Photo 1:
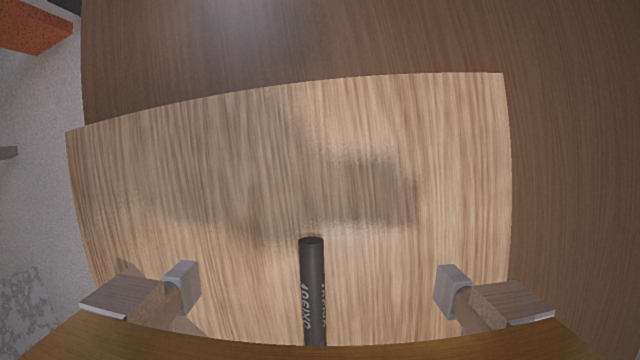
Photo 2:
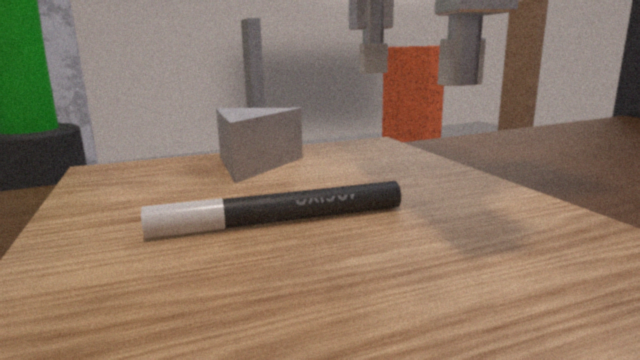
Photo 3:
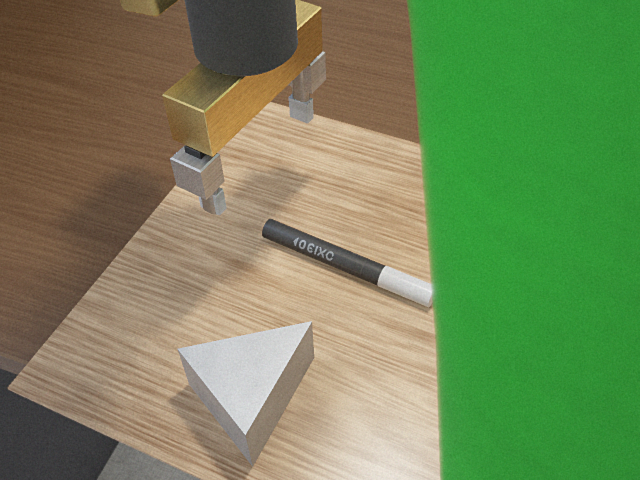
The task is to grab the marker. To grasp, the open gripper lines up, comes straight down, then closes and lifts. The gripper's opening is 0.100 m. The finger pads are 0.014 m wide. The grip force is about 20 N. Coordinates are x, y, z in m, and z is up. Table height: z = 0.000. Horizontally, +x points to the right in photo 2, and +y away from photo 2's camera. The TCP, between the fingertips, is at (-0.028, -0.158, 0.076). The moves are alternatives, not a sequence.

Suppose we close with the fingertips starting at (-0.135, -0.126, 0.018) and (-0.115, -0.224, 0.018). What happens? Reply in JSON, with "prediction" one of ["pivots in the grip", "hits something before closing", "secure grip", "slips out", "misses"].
{"prediction": "misses"}

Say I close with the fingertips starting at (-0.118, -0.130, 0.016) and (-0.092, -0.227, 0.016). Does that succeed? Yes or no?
No

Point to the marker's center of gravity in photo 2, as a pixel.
(278, 207)
